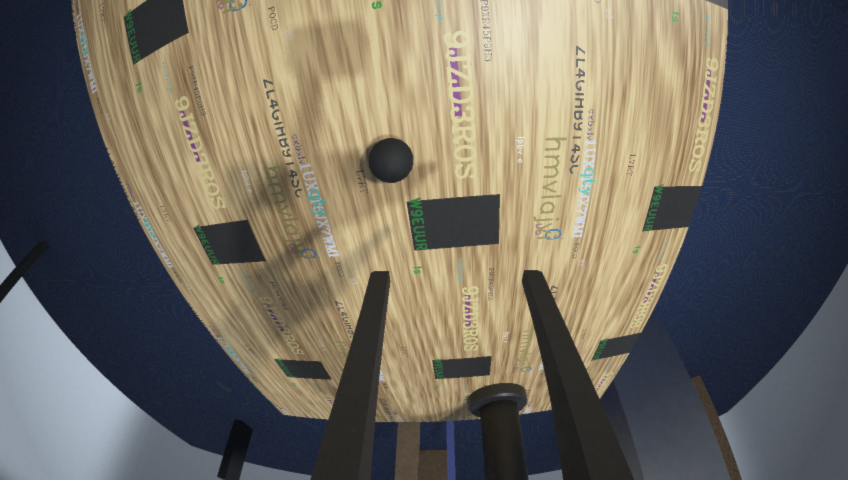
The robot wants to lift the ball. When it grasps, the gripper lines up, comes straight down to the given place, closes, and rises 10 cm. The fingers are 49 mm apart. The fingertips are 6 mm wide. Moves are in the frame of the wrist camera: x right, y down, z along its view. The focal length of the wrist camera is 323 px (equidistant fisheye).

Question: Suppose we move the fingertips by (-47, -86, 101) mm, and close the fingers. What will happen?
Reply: A finger catches its edge, and pushes it aside.
